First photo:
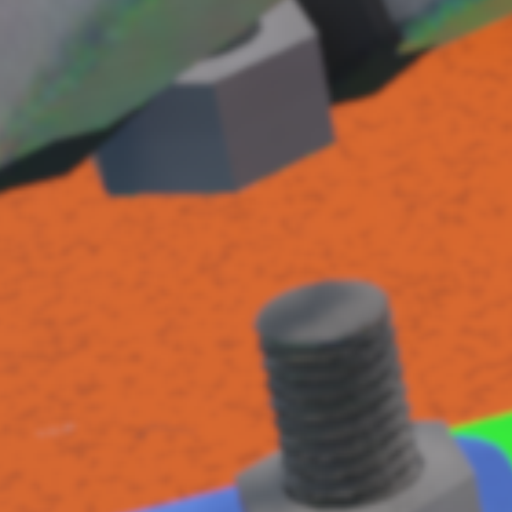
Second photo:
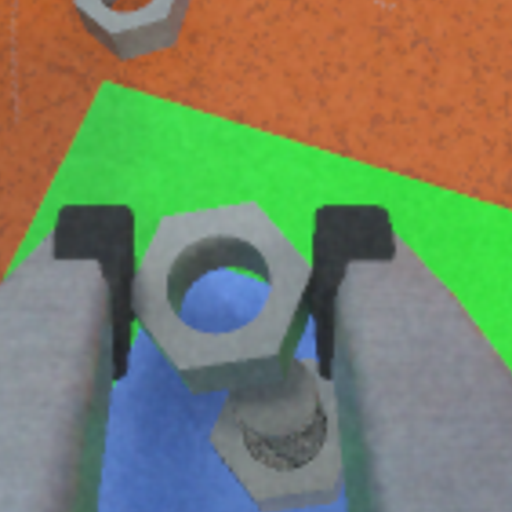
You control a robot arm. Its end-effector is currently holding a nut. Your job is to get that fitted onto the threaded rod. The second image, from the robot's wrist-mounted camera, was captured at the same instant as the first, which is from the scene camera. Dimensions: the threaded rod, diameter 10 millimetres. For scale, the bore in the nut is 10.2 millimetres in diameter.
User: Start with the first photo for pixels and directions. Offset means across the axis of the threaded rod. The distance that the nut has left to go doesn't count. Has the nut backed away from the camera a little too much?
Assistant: Yes

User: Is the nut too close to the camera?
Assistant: No.

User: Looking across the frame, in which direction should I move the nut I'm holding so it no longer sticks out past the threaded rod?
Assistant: To the right.

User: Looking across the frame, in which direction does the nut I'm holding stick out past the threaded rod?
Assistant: To the left.

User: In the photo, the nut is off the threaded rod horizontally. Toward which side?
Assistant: The left side
